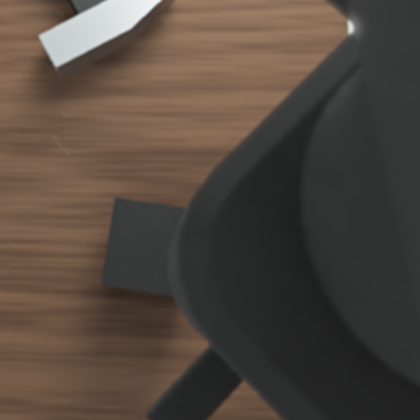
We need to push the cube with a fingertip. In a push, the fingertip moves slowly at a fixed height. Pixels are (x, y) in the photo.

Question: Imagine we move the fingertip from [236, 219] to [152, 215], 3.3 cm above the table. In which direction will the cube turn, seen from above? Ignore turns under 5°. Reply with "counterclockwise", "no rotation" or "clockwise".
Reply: counterclockwise
